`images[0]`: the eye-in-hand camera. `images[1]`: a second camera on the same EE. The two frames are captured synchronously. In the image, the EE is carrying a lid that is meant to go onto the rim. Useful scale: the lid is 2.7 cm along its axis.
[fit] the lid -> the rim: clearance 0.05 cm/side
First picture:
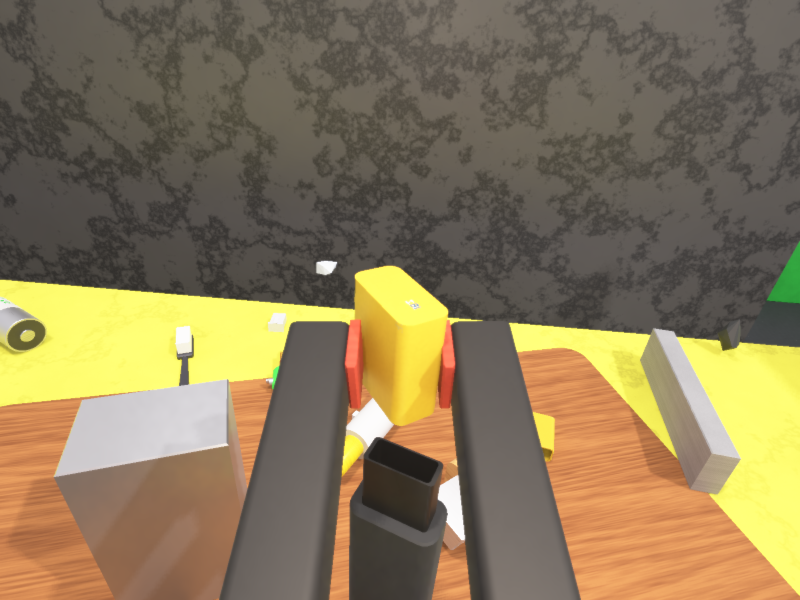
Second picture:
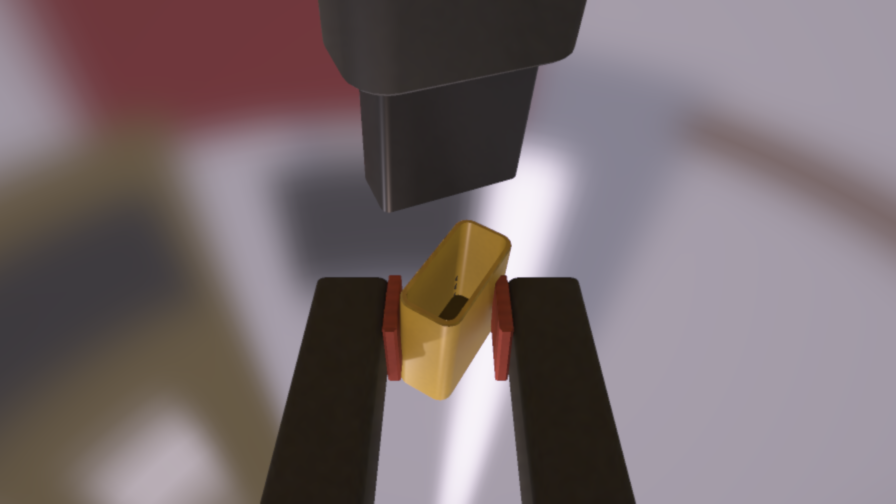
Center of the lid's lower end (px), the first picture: (392, 388)
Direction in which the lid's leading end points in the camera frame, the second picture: [0.06, -0.64, -0.76]
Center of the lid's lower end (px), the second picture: (458, 267)

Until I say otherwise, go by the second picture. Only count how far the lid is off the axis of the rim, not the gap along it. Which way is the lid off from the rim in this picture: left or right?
right
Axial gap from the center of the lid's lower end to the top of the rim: 23.3 mm
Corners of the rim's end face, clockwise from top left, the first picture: (376, 435), (444, 463), (433, 487), (361, 457)
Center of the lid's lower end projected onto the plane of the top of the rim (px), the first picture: (387, 453)

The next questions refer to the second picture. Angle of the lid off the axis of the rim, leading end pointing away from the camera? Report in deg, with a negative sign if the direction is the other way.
0

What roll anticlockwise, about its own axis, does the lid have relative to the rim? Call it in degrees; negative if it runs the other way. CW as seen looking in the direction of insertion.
-35

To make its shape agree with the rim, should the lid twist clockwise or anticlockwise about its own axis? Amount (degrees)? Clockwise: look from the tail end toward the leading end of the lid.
Anticlockwise, 35°
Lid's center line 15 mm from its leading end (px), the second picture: (452, 315)
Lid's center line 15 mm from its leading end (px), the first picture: (395, 339)

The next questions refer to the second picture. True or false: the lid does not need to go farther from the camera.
True

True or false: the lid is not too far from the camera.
False

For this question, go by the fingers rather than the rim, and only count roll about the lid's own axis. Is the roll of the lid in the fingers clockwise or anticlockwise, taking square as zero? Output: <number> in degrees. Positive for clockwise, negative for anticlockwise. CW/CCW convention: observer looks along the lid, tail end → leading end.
-30
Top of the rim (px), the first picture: (403, 460)
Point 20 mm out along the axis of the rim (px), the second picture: (435, 264)
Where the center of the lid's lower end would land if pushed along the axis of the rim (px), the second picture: (471, 167)
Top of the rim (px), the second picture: (441, 175)
